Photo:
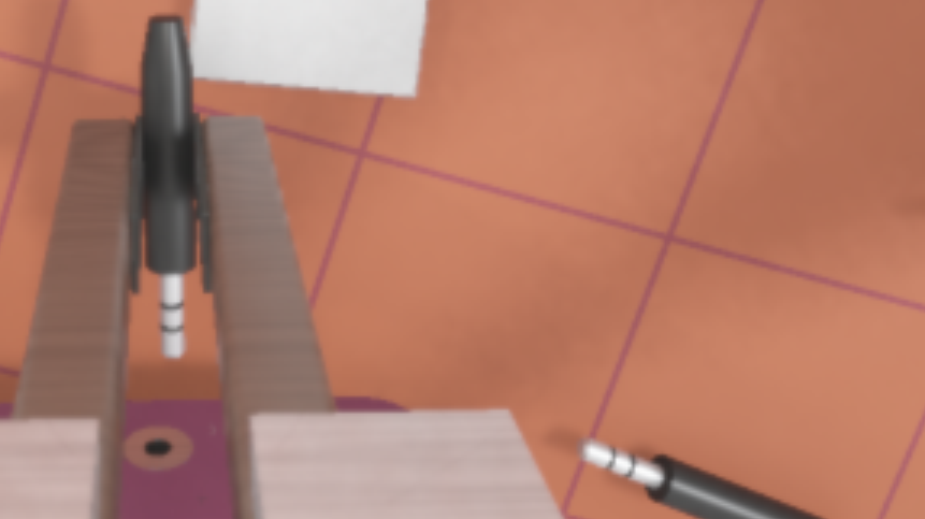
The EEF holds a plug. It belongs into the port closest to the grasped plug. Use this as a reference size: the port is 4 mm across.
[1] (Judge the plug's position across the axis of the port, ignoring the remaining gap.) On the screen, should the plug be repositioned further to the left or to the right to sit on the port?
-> It should be repositioned further to the left.

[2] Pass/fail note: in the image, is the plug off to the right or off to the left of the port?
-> Off to the right

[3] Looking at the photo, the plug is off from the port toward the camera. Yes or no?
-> No

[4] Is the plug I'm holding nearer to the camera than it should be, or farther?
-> It's farther than it should be.

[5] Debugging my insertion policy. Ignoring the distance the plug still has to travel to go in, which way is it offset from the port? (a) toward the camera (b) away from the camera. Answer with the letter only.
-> b
